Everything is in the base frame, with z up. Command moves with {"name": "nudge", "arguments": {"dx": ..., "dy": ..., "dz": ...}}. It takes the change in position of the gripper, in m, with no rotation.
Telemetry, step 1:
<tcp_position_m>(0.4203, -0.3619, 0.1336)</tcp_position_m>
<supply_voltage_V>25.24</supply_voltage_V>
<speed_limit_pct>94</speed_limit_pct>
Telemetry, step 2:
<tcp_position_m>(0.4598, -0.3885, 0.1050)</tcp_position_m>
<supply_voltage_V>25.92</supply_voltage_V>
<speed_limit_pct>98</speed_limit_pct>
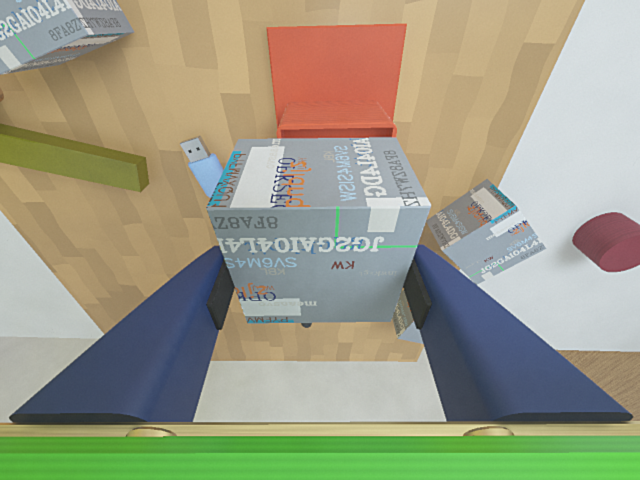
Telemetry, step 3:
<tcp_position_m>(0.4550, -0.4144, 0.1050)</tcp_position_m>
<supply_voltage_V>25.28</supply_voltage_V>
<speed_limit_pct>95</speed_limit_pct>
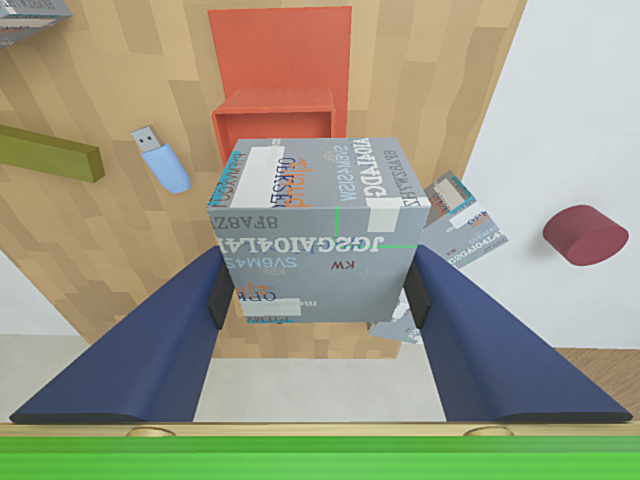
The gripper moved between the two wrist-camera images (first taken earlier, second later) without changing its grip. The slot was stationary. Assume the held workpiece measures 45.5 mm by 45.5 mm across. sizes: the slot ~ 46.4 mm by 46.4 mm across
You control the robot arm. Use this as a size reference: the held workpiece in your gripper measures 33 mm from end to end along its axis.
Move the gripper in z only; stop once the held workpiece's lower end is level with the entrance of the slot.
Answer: {"name": "nudge", "arguments": {"dx": 0.0000, "dy": 0.0000, "dz": -0.0340}}

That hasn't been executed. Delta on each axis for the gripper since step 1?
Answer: (0.0347, -0.0525, -0.0286)
